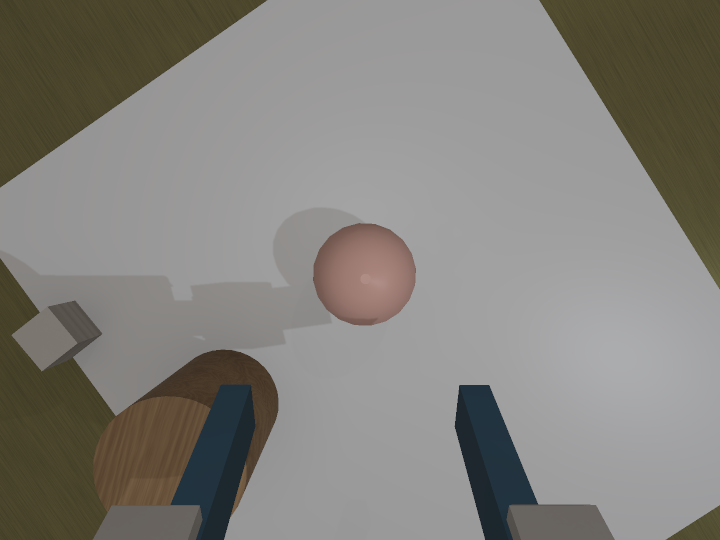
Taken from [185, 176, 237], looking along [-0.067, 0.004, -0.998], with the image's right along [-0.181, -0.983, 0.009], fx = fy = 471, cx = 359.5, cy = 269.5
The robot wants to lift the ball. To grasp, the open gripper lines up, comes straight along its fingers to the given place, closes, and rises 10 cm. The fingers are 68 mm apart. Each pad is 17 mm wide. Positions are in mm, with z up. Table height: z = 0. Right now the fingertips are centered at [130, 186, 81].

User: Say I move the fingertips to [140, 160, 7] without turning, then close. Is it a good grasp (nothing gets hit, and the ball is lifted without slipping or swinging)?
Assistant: No
